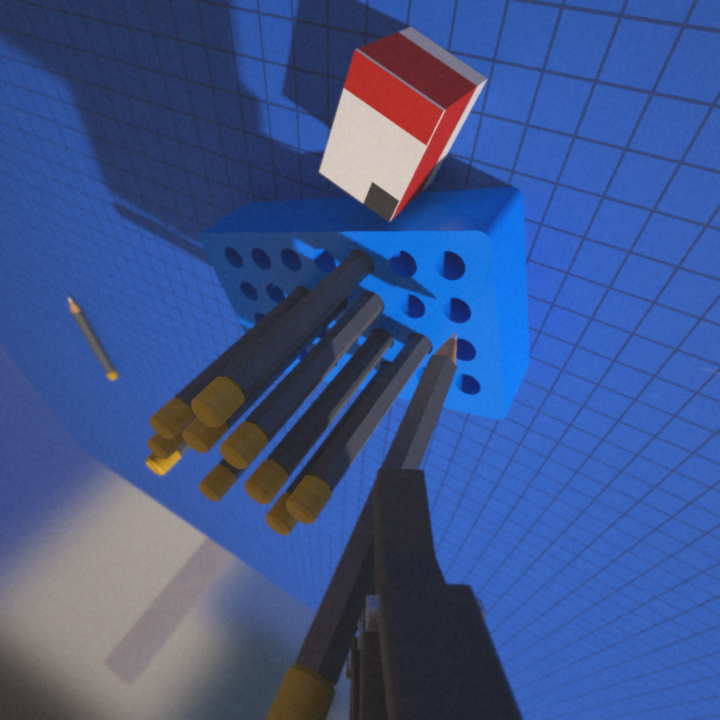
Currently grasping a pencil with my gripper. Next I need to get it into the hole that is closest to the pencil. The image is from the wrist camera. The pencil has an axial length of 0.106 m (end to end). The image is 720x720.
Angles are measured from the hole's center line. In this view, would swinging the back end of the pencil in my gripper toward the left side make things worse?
No
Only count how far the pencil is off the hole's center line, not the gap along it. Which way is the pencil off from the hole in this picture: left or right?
right
